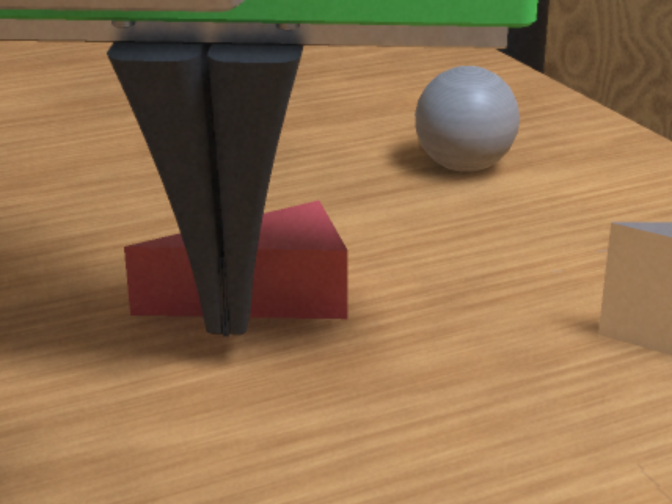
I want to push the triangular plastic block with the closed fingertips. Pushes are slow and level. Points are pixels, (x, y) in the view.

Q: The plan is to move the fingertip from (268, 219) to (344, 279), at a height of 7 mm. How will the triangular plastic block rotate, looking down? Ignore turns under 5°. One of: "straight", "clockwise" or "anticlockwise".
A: clockwise

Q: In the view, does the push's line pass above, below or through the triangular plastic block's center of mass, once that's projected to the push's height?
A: Above it

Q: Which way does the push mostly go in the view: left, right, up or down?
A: right
